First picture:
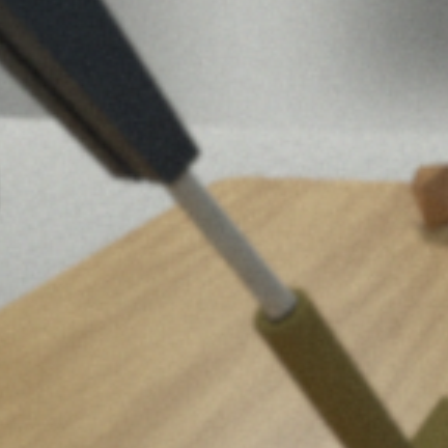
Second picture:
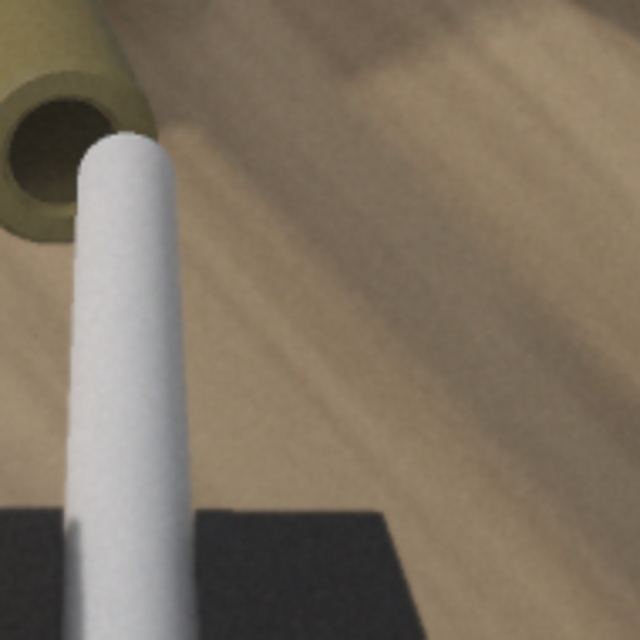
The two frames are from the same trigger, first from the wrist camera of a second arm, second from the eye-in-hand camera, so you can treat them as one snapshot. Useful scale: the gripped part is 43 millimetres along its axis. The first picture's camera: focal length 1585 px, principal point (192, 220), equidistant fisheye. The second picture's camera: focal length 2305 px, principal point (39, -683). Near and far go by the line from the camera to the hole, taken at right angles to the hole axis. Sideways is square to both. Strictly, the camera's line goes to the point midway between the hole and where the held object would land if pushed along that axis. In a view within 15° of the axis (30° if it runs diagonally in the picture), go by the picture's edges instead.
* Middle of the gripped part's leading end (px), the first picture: (281, 306)
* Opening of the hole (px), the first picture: (279, 308)
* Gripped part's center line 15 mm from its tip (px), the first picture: (211, 220)
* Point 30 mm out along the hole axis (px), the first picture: (158, 140)
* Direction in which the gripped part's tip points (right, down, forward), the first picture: [0.59, 0.72, 0.36]
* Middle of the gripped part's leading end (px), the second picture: (126, 179)
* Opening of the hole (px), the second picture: (64, 155)
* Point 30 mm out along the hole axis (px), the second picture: (245, 638)
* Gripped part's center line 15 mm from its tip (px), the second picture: (128, 384)
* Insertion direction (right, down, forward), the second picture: [-0.16, -0.11, 0.98]
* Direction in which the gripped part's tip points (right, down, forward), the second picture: [0.03, -0.10, 0.99]
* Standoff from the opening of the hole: 2 mm
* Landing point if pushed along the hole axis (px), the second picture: (118, 160)
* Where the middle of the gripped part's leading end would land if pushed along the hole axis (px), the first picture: (288, 315)
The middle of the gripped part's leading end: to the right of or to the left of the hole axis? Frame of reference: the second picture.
Right
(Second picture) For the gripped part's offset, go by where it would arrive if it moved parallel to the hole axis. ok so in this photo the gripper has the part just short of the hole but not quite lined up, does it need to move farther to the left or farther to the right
farther to the left
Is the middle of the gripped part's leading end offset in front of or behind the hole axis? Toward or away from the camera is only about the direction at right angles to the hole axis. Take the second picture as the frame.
Behind
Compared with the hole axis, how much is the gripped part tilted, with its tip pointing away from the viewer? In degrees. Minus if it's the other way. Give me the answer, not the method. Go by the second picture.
5
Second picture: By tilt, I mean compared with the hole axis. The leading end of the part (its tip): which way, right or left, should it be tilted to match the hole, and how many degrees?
Left, 10°
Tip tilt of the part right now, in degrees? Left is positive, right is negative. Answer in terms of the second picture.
-10°
